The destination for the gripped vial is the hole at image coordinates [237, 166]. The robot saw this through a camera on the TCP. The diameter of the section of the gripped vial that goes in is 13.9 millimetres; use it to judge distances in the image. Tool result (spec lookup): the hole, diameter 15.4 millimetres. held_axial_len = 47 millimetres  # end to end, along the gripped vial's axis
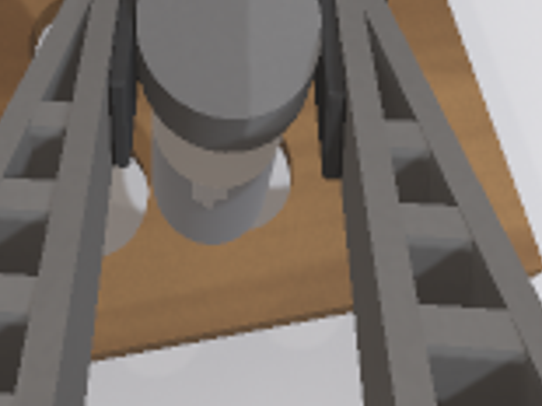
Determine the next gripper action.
Swing the gripped vial's top 3° to the left, pivoting on its leading end. Move the gripped vial 4 mm to the right and 6 mm toward the top of the picture. Then slide it straight in.
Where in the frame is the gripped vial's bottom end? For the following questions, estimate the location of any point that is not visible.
(209, 180)
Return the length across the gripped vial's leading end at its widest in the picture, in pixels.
116
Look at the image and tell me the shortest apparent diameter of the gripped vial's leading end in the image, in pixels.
101
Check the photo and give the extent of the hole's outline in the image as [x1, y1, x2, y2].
[183, 107, 292, 230]
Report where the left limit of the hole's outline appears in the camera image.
(183, 167)
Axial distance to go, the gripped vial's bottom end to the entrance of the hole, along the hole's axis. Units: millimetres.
Can't tell exactly from nearly end-on: about 17 to 34 mm. A look from the side would help.
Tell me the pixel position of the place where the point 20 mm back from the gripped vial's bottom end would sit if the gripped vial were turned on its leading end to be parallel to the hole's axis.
(207, 129)
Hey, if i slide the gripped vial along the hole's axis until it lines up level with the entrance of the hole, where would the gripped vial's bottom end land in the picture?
(210, 219)
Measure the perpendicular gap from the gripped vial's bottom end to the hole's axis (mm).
8
